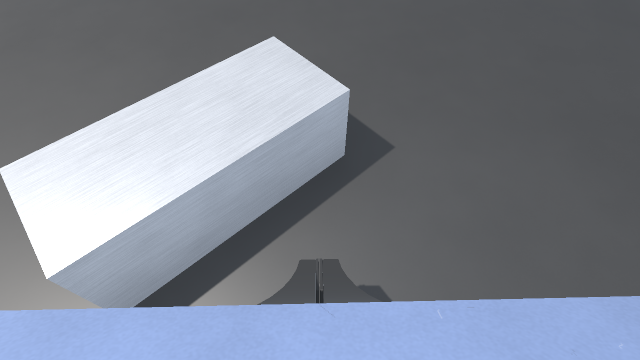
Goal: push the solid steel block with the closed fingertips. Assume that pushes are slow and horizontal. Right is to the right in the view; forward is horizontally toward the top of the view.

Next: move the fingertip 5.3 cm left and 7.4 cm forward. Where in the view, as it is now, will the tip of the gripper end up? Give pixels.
[211, 123]

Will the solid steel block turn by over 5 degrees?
Yes.

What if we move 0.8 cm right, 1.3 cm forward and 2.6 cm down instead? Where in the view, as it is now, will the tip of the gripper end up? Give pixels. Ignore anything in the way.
[336, 261]

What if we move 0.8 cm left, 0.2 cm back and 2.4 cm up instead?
[291, 247]

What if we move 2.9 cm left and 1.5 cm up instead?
[230, 252]

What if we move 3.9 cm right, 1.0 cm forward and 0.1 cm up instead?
[421, 242]

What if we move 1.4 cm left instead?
[282, 268]
